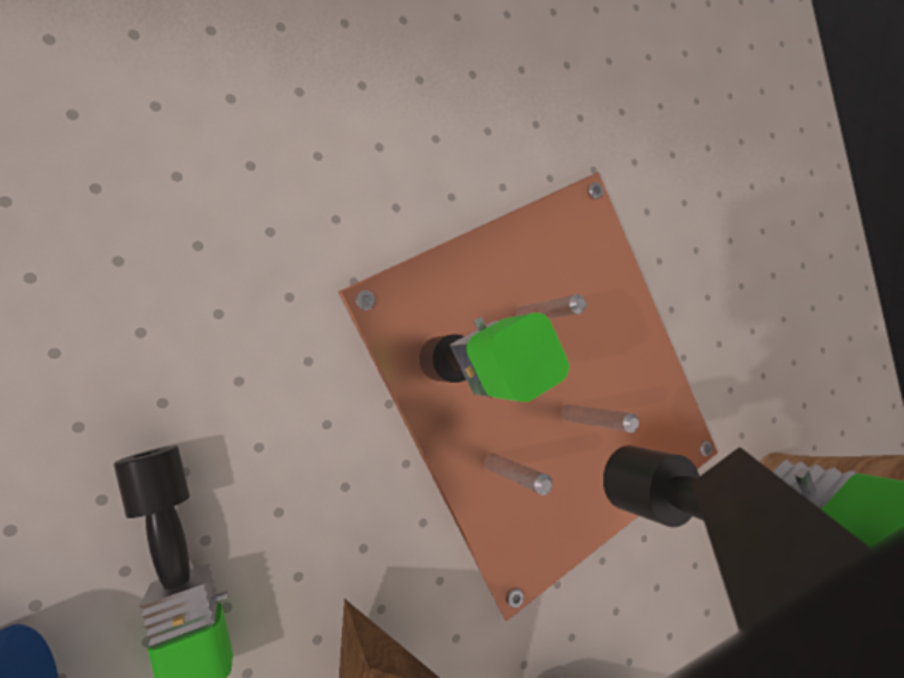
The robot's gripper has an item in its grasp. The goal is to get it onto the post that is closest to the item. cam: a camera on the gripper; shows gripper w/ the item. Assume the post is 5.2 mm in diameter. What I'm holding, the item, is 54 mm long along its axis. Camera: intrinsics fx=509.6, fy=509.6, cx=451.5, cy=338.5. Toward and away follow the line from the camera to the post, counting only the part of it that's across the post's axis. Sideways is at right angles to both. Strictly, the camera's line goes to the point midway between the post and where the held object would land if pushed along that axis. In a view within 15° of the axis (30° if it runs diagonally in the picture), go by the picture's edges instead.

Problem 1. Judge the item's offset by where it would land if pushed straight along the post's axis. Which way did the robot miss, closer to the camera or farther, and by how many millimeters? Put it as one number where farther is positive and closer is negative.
+3.3 mm

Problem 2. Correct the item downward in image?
Yes

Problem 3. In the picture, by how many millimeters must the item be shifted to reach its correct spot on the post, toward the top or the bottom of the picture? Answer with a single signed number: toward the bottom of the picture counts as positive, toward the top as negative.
+7.9 mm

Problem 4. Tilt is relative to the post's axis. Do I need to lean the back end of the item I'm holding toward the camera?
Yes.
